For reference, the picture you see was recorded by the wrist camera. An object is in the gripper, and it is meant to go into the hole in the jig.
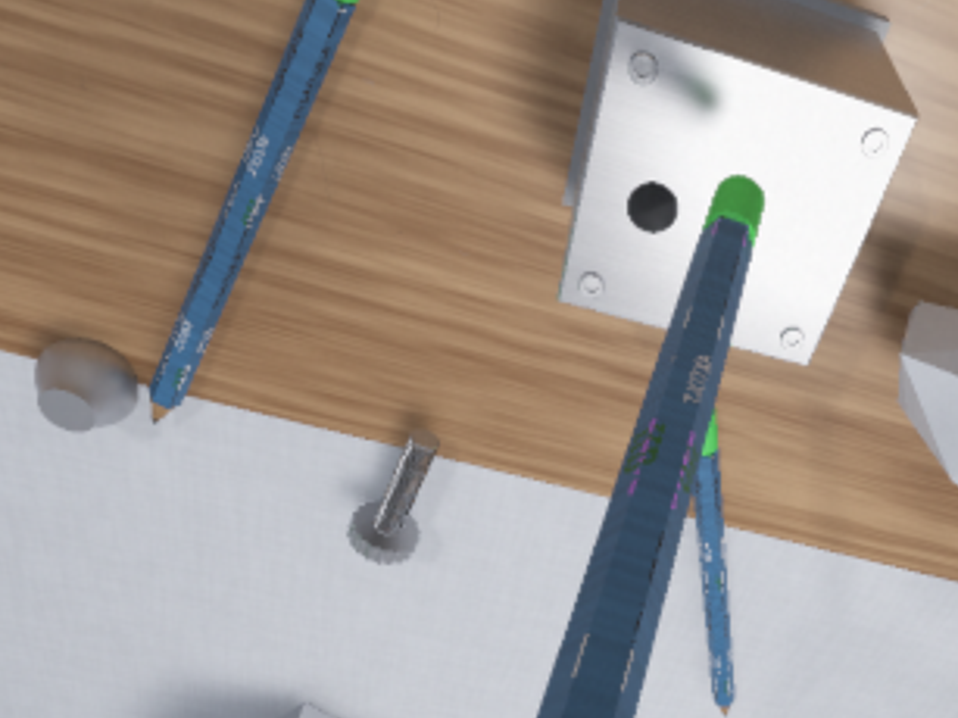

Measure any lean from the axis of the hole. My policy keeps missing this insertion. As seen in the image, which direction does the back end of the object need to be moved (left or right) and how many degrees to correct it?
Right, 10.9 degrees
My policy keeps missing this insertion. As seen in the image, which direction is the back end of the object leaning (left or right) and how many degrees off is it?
Left, 10.9 degrees
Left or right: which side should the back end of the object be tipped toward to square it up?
Right
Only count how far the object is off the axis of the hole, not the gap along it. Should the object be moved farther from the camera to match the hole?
Yes
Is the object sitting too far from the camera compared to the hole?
No
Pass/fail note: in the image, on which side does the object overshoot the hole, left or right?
Right
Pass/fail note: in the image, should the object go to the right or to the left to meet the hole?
To the left
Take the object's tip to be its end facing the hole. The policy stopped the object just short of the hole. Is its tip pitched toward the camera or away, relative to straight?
Its tip is pitched toward the camera.
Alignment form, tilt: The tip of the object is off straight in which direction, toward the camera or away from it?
The tip is off straight by 2.0° toward the camera.
